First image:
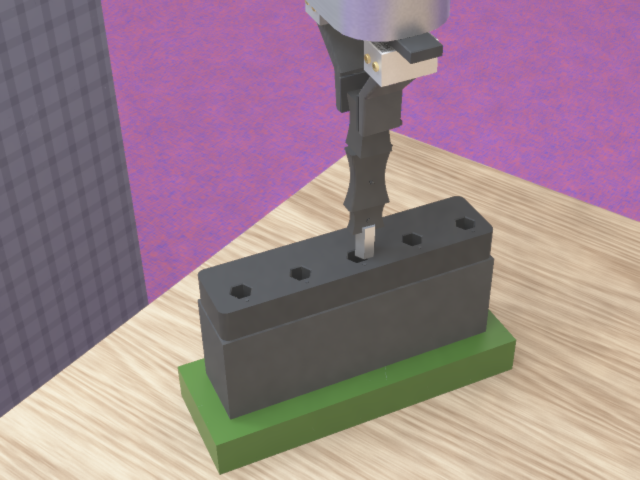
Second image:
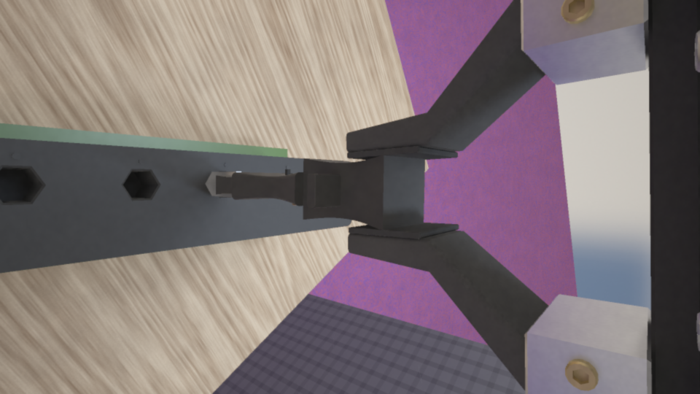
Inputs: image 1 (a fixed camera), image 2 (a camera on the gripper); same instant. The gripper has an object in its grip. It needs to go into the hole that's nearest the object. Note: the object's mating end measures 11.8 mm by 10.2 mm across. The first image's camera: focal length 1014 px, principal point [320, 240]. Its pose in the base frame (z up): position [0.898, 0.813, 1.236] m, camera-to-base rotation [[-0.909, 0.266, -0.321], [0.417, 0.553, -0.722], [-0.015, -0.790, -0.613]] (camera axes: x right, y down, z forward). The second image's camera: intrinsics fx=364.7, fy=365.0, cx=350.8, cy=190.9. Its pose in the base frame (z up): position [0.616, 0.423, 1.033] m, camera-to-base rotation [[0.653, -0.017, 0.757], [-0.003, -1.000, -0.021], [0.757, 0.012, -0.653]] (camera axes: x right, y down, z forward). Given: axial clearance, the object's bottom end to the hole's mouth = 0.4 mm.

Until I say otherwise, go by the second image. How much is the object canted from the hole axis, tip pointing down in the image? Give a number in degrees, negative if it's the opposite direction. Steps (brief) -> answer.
Tip at [217, 183]
50 mm back along its center line: [289, 187]
If it were straight, that would be at [293, 183]
The difference has a component of 3.5 px down in the image
At about 2.93 px/mm, that's 3.5 / 2.93 = 1.2 mm
Its rear end leans asin(1.2 / 50) = 1° that way, so its tip points up in the image
So: -1
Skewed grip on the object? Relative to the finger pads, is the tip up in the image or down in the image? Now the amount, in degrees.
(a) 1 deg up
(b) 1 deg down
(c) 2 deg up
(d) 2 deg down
c
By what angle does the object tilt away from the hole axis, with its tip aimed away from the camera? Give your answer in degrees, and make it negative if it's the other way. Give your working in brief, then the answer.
If it were straight, the object would be seen about 29° from end-on
It's seen about 27° from end-on
Its rear end leans 29 - 27 = 2° closer to the camera, so its tip points farther from the camera
So: 2
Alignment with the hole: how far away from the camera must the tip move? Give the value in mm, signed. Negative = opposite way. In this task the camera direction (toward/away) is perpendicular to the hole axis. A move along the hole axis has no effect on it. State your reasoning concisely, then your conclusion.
The second image: tip at [217, 183], hole at [226, 184]
The first image: tip at [364, 253], hole at [357, 255]
Let g be the gap along the axis, d the offset away from the second image's camera, and s the offset downward in the second image
s ≈ -0.3 mm
In the second image it looks -3.5 mm out along the axis: 0.5 g + 0.86 d = -3.5
In the first image it looks 1.3 mm out along the axis: 0.78 g - 0.28 d + 0.56 s = 1.3
Solving: g = 0.3 mm, d = -4.3 mm
So: 4.3
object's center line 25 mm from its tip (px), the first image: [366, 215]
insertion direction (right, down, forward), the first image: [0.01, 0.79, 0.61]
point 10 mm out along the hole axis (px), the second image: [238, 184]
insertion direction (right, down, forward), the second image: [-0.76, -0.01, 0.65]
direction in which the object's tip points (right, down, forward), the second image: [-0.74, -0.04, 0.68]
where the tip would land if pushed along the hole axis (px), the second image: [217, 183]
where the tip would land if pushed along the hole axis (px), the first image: [364, 253]
